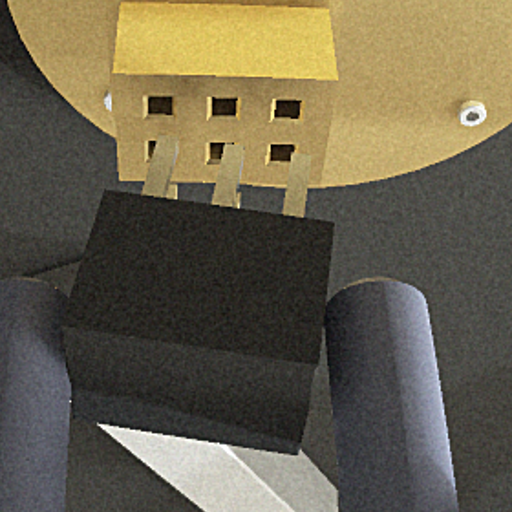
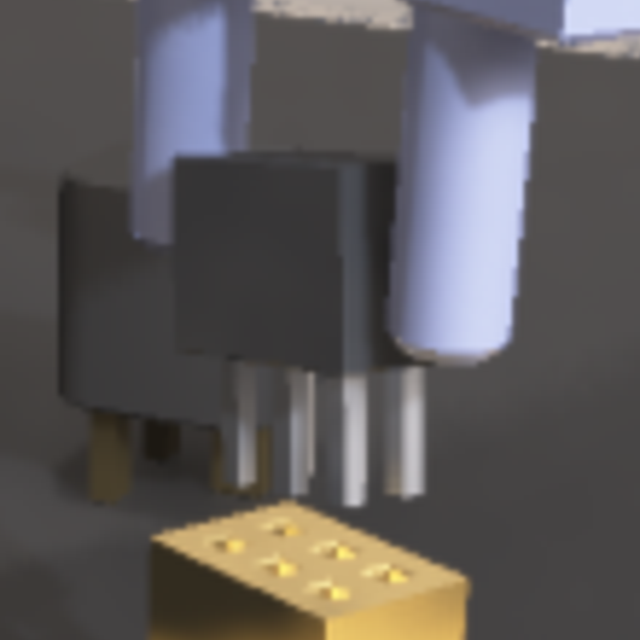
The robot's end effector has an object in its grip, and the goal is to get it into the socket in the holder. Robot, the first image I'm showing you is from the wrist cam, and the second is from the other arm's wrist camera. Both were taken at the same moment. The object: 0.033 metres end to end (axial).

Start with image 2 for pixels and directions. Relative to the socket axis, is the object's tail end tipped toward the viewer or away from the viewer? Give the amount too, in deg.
away, 9 degrees

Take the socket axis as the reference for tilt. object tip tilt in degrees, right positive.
4

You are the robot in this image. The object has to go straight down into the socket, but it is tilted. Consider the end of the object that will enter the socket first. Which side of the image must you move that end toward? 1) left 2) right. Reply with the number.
1

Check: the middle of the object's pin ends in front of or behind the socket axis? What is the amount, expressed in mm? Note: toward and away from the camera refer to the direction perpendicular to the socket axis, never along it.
in front, 1 mm
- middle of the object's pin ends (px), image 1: [232, 175]
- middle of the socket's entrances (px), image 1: [222, 132]
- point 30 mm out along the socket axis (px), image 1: [223, 327]
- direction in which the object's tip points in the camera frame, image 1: [0.18, -0.78, 0.60]
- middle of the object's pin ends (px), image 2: [321, 488]
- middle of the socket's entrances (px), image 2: [307, 557]
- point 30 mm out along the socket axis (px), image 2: [322, 270]
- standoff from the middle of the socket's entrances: 8 mm
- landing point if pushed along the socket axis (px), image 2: [317, 560]
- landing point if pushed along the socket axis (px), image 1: [232, 130]

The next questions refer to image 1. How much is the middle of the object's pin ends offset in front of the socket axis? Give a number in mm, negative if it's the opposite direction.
0

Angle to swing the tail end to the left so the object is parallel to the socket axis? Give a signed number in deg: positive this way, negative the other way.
-9
